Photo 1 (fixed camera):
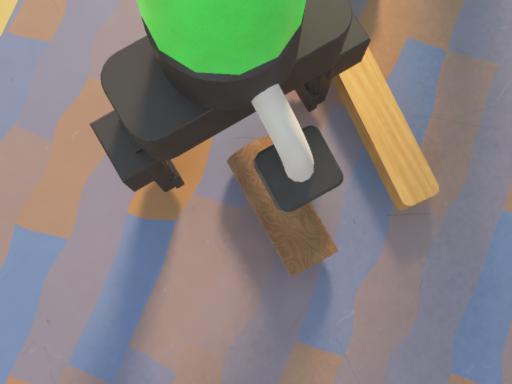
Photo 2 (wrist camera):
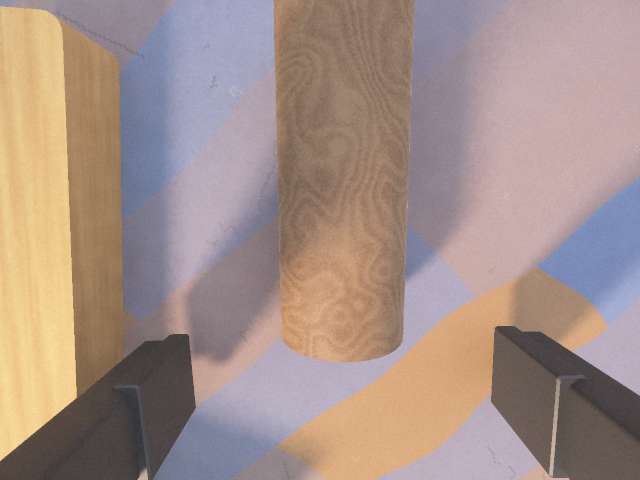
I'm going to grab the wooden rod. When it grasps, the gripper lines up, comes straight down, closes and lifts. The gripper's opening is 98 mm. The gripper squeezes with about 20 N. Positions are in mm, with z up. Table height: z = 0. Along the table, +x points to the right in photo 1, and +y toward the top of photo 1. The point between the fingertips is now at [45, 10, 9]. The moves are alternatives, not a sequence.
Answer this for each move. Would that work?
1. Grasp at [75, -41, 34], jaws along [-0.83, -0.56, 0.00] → No.
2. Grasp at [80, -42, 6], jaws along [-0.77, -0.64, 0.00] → Yes.
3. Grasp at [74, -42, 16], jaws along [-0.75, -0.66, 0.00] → Yes.
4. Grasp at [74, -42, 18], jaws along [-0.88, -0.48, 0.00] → Yes.
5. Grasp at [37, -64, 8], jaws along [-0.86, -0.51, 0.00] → No.
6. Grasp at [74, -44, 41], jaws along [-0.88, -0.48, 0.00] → No.
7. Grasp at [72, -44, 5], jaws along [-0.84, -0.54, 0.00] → Yes.
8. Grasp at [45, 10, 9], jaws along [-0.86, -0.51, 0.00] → No.
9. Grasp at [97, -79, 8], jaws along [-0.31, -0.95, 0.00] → No.
